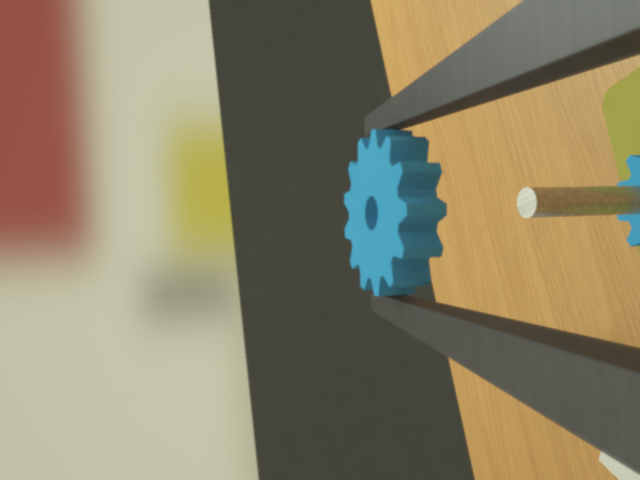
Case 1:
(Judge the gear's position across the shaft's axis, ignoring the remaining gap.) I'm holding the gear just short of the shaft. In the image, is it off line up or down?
down
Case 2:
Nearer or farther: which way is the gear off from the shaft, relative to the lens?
Farther
